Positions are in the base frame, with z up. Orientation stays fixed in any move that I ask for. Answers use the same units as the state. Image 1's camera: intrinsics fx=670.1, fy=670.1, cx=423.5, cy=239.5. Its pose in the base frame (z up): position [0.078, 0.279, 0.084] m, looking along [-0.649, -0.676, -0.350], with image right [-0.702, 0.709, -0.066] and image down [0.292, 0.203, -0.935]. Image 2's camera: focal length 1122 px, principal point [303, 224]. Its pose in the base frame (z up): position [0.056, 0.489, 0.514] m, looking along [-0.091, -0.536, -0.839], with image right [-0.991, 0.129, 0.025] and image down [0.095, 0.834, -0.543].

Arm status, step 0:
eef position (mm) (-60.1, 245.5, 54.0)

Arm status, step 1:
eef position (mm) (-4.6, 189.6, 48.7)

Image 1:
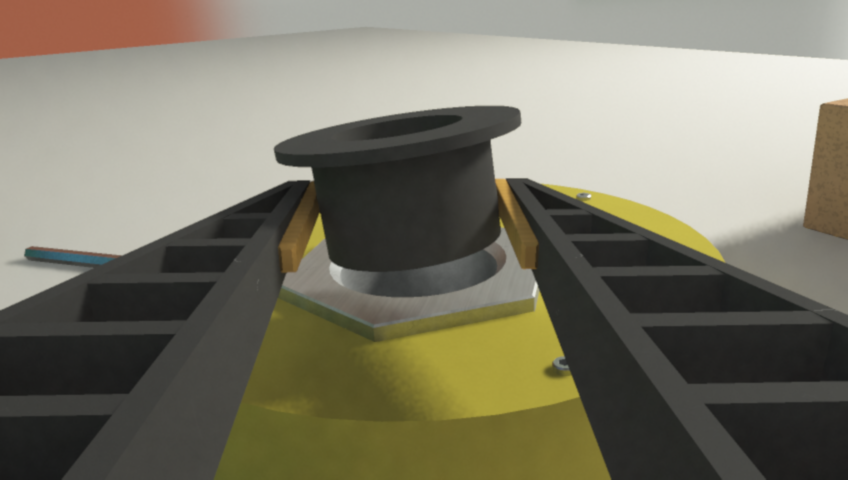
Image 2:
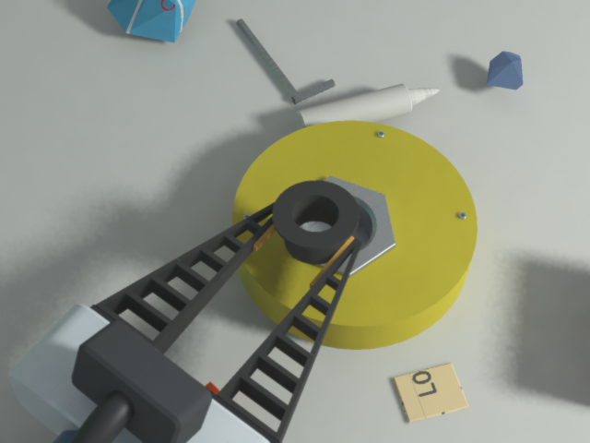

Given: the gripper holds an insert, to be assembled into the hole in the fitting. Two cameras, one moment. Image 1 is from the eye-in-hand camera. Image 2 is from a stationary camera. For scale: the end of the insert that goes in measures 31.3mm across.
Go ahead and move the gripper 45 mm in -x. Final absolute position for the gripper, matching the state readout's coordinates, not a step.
(-49.6, 189.6, 48.7)
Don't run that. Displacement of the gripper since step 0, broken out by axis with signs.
(55.5, -55.9, -5.3)
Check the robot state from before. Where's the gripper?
(-4.6, 189.6, 48.7)
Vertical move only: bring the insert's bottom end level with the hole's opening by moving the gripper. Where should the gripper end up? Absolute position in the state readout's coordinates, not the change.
(-4.6, 189.6, 36.1)
